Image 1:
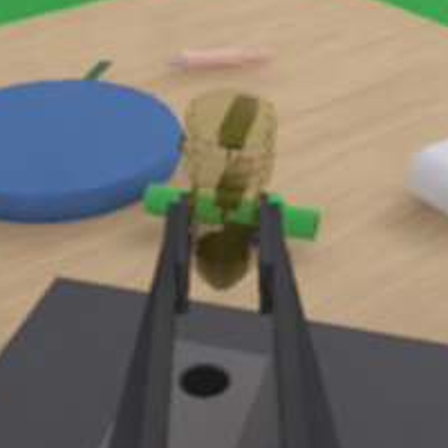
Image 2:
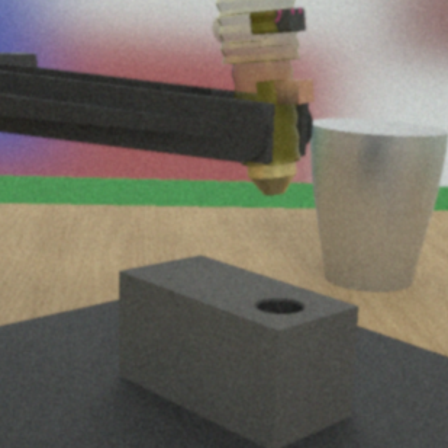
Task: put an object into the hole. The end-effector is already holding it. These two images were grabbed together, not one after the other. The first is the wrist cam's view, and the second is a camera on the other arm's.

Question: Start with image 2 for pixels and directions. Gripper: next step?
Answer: Swing the object's back end 8 degrees right, pivoting on its bottom. Shift the object 2.6 mm right and 2.8 mm to the far side. Then push it straight in.

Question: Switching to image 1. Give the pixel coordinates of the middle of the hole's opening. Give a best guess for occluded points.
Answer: (204, 380)

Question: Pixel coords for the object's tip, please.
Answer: (220, 283)

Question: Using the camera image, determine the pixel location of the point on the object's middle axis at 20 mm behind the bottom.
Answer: (225, 209)

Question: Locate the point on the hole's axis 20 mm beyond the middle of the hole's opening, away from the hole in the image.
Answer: (203, 308)

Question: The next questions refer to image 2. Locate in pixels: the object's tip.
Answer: (274, 193)

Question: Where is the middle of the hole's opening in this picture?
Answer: (279, 305)

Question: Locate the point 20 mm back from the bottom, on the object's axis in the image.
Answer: (265, 103)

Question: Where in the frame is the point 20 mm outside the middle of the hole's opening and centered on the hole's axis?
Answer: (283, 222)

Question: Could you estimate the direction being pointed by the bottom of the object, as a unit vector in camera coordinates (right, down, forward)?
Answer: [0.07, 0.97, 0.23]

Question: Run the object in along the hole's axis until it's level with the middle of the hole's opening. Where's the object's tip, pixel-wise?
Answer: (268, 309)

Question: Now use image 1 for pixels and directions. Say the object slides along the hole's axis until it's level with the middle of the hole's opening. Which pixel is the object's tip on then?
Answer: (220, 382)
